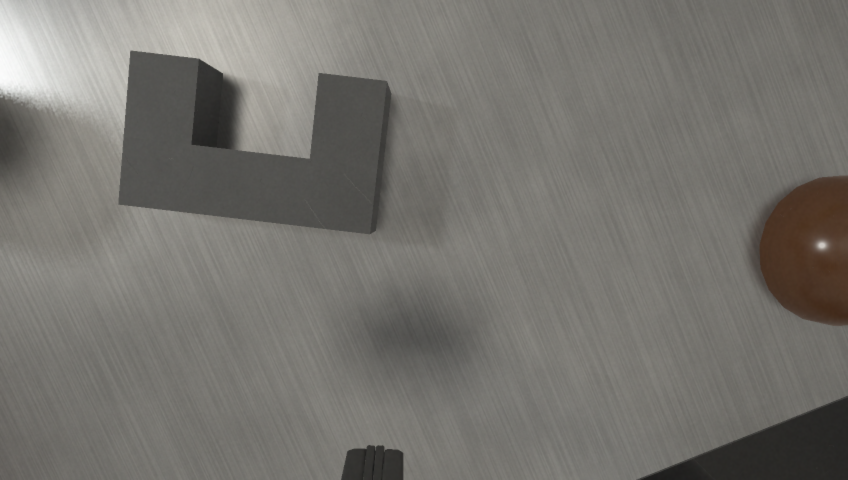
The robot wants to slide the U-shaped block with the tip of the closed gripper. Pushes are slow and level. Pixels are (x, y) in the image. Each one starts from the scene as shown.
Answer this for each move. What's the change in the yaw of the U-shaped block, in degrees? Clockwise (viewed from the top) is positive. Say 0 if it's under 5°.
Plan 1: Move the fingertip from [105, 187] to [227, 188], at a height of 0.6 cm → -14
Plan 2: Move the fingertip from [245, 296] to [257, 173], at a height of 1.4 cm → 0
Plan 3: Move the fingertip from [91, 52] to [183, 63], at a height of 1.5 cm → 8
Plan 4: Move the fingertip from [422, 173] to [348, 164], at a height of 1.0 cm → 0
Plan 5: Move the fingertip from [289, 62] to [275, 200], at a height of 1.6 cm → 21
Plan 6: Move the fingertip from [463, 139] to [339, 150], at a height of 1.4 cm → 0
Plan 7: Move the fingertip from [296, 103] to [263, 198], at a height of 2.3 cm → 25
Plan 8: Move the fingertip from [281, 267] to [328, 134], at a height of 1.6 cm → -37
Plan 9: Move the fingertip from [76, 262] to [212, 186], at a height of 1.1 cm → 13
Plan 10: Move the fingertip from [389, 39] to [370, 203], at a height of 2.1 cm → 41
